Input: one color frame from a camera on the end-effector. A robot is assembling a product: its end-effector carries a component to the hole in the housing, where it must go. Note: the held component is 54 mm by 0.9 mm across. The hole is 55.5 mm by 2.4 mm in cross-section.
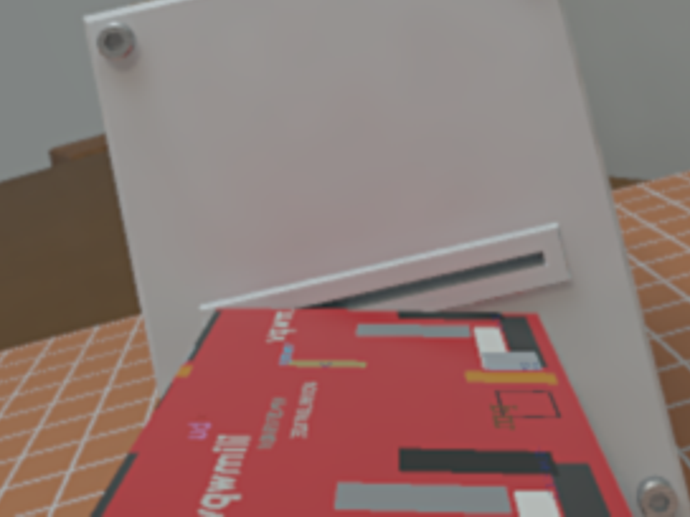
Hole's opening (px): (385, 294)
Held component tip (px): (375, 312)
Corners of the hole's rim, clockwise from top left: (224, 324), (542, 250), (546, 264), (227, 338)
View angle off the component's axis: 17°
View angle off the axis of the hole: 18°
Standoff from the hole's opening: 0.1 cm
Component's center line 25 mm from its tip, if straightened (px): (376, 375)

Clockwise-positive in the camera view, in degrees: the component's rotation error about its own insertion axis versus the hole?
13°

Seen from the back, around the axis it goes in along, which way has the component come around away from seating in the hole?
Clockwise

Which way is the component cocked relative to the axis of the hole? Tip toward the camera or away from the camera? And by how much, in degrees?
2° away

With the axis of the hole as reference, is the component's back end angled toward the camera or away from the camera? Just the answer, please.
Toward

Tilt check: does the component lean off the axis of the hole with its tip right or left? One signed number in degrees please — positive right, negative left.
1

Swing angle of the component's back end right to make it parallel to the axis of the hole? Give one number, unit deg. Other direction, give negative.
1

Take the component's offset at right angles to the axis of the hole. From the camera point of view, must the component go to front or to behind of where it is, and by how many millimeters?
To front, 3 mm
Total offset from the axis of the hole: 0.3 cm
